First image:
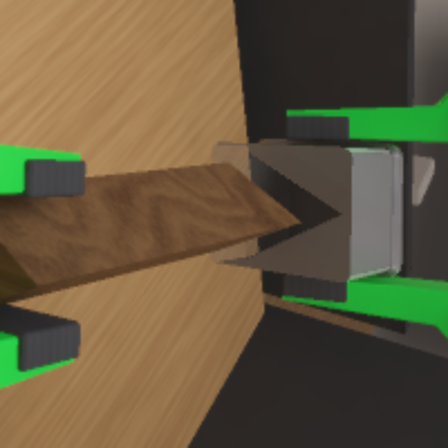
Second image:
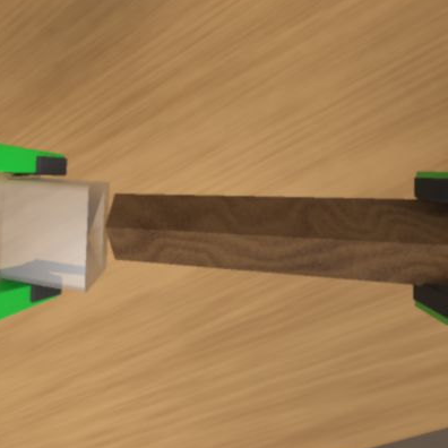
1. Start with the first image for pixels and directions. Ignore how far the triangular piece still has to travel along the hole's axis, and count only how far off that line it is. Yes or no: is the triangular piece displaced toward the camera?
No
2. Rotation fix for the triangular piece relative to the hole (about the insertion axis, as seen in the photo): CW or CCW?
CCW
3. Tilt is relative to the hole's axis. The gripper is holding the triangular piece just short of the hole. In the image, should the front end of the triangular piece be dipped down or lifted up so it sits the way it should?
down
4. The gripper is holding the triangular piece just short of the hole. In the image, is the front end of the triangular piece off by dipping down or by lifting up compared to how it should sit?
up
